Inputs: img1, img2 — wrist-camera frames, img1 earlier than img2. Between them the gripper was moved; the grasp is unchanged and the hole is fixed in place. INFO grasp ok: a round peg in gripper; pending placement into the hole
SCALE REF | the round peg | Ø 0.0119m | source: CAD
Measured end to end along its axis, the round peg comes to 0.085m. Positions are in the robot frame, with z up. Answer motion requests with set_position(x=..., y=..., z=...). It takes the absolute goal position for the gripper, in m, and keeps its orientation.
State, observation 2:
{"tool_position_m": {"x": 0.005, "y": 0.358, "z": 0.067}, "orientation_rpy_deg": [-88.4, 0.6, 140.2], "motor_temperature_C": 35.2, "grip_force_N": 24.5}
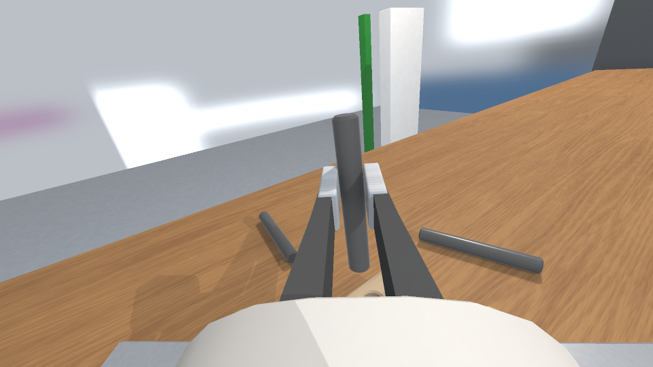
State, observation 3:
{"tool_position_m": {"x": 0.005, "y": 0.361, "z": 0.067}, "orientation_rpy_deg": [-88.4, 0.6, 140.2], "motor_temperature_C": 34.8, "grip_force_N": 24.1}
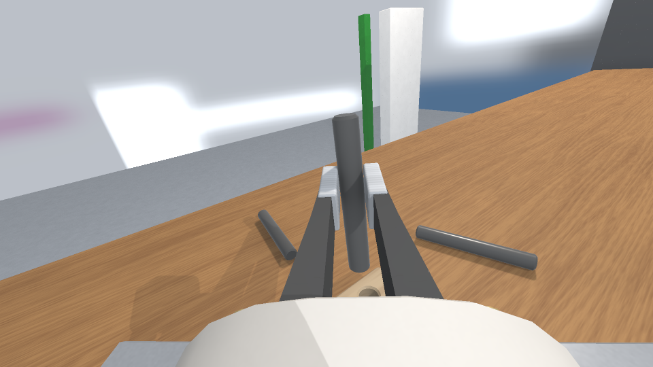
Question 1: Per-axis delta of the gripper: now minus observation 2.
{"x": 0.000, "y": 0.003, "z": 0.000}
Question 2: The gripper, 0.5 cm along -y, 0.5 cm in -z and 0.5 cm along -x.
set_position(x=0.000, y=0.356, z=0.062)
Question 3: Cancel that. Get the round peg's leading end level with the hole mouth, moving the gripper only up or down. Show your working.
Now at {"x": 0.005, "y": 0.361, "z": 0.067}
Move by {"x": 0.000, "y": 0.000, "z": -0.024}
x: 0.005 + 0.000 = 0.005
y: 0.361 + 0.000 = 0.361
z: 0.067 - 0.024 = 0.043
Final answer: set_position(x=0.005, y=0.361, z=0.043)
